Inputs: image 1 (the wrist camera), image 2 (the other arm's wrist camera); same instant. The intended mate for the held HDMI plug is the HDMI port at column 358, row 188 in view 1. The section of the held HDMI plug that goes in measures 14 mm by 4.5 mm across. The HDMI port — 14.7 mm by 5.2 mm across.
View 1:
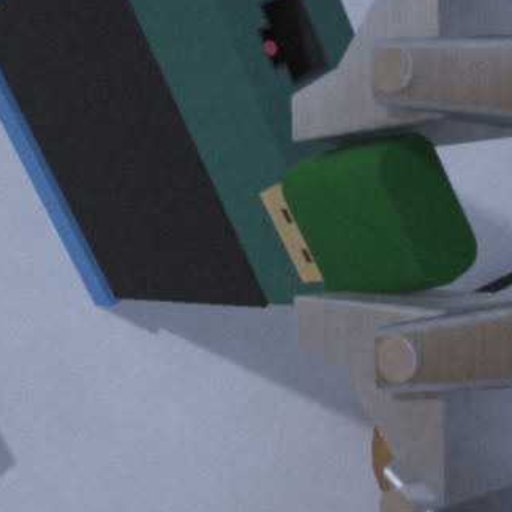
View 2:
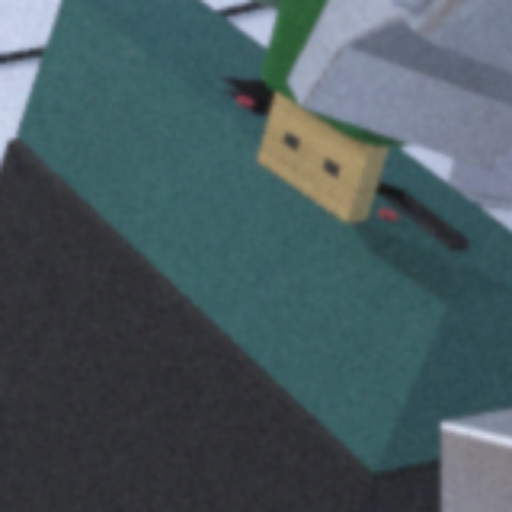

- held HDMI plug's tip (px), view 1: (292, 231)
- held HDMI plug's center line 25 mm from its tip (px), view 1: (409, 212)
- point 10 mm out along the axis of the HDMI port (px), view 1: (405, 182)
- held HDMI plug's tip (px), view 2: (316, 191)
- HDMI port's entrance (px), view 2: (420, 214)
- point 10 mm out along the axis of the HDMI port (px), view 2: (455, 134)
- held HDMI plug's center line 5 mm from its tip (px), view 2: (329, 146)
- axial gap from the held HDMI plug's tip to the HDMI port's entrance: 2.8 mm
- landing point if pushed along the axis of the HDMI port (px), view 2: (306, 214)
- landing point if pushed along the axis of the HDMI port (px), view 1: (280, 231)
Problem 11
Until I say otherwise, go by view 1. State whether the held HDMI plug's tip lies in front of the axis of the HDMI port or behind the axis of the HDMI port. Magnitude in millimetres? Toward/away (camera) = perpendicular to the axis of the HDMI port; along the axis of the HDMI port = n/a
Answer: in front, 15.9 mm
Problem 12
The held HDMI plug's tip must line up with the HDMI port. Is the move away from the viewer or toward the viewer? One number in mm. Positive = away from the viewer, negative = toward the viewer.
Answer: 15.9
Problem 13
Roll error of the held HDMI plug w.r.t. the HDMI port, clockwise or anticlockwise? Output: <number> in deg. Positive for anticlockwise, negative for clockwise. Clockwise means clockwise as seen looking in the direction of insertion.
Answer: 0
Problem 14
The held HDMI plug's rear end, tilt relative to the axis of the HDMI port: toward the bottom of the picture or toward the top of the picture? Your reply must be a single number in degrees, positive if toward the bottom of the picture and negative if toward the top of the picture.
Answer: -3
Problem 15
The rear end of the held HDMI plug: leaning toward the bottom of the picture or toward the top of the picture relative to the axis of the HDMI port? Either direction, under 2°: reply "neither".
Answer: up
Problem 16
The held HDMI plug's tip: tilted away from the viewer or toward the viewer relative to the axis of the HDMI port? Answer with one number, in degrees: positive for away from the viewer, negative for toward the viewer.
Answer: 5
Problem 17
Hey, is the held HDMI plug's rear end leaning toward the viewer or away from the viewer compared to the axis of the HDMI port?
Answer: toward
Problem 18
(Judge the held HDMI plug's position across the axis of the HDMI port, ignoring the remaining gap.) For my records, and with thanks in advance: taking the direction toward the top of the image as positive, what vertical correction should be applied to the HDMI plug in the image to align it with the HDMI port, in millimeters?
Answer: +5.2 mm
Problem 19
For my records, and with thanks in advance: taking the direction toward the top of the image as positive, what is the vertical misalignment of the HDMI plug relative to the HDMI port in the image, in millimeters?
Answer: -5.2 mm
